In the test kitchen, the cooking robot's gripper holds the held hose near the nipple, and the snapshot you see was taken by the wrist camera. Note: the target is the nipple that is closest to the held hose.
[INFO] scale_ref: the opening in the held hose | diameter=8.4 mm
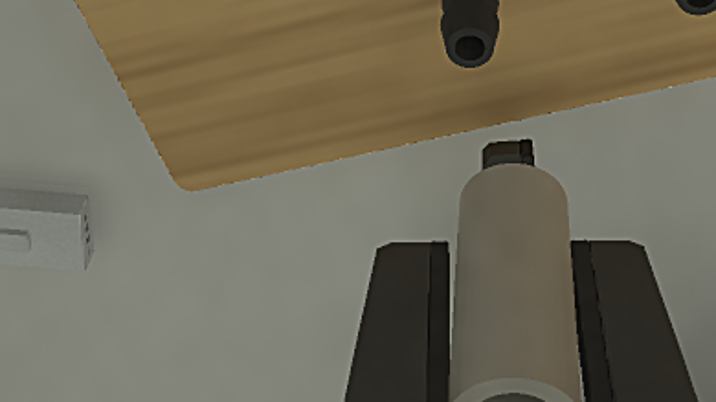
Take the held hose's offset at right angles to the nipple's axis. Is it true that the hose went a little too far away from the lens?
Yes
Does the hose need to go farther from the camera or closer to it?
Closer to the camera, by 7.0 mm.
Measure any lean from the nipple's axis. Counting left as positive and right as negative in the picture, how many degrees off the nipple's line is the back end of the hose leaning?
2°
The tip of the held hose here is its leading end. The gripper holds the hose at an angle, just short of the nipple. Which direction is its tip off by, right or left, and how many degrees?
Right, 2 degrees
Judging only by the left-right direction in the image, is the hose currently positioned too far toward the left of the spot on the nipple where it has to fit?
No
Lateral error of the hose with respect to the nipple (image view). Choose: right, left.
Right
